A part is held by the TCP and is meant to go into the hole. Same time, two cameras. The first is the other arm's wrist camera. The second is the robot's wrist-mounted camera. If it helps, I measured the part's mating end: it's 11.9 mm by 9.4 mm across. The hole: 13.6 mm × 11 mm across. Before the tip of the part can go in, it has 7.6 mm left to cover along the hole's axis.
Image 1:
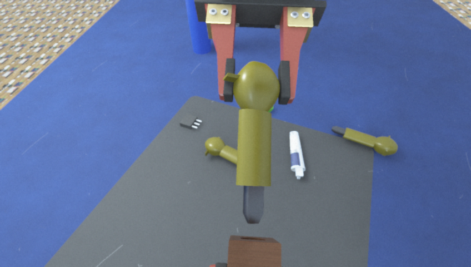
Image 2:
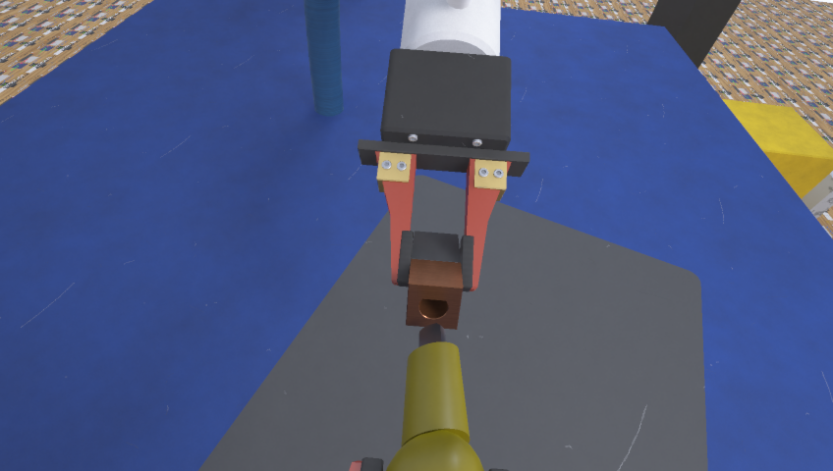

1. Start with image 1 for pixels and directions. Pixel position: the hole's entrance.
(253, 238)

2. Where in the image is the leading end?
(252, 223)

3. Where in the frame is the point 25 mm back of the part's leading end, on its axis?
(253, 178)

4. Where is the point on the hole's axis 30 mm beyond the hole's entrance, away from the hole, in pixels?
(254, 181)

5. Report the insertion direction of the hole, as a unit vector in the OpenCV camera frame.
[-0.06, 0.94, -0.33]

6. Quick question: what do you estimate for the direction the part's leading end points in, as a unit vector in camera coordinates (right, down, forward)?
[-0.04, 0.98, -0.19]

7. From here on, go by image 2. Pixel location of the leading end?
(432, 327)

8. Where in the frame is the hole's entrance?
(433, 307)

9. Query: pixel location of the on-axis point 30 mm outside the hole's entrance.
(432, 353)

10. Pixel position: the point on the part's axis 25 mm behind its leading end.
(433, 362)

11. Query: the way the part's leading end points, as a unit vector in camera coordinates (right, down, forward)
[0.02, -0.34, 0.94]

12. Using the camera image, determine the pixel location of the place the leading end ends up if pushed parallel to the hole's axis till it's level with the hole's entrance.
(432, 317)

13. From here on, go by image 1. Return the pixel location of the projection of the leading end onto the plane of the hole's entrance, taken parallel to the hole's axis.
(252, 237)

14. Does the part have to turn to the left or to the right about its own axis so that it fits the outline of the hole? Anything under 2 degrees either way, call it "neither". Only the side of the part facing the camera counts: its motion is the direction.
left

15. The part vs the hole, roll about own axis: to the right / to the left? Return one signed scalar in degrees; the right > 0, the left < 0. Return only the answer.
22.7

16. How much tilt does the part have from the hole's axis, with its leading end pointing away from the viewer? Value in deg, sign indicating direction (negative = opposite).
8.2

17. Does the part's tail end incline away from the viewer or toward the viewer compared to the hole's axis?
toward

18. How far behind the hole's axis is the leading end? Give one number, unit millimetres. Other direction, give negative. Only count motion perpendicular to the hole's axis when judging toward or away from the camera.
5.8

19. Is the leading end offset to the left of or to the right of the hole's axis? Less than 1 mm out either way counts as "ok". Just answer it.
ok

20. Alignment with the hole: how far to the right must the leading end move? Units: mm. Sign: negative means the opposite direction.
0.4

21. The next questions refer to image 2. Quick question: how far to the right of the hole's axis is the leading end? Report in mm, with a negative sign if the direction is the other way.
-0.4
